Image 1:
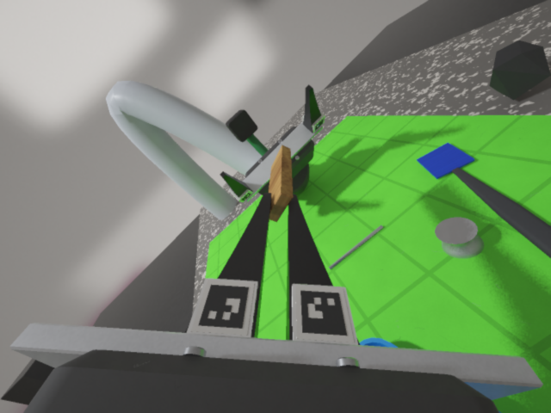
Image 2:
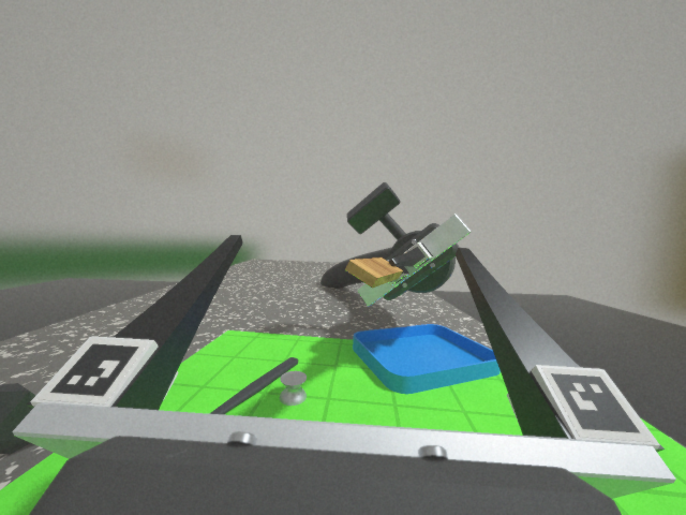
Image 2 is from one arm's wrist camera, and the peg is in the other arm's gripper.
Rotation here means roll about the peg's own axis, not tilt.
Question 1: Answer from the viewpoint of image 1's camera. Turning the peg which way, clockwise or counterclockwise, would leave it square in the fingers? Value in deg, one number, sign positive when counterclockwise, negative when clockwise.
22
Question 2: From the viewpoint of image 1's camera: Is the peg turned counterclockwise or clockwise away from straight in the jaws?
clockwise
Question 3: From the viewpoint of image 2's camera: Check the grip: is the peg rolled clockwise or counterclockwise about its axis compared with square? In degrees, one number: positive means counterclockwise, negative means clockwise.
22
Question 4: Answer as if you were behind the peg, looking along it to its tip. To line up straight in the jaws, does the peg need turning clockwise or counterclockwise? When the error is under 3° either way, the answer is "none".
counterclockwise
